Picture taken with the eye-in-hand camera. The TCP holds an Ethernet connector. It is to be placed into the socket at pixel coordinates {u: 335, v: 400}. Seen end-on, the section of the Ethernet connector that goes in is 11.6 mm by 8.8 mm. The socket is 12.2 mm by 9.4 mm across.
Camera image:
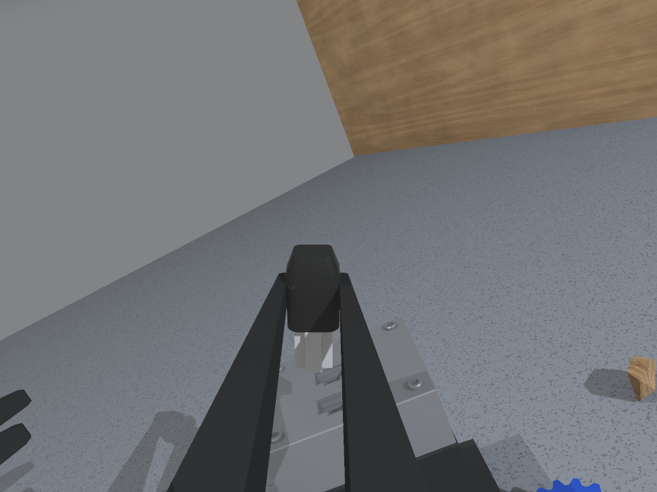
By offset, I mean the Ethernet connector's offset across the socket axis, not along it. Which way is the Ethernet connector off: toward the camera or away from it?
Toward the camera, 7 mm.
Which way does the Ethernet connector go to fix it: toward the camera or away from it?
Away from the camera, 7 mm.
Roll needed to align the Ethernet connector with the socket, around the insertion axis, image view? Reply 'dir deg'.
ccw 6
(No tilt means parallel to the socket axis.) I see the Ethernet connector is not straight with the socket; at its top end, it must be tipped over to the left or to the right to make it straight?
It must be tipped to the left.
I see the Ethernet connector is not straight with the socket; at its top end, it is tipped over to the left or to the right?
It is tipped to the right.
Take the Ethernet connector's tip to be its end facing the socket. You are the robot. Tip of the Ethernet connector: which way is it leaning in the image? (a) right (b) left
b
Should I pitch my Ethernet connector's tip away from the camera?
No.
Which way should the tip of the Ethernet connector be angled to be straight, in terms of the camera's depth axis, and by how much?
Toward the camera, 11°
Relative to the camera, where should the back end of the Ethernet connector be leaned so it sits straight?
Away from the camera
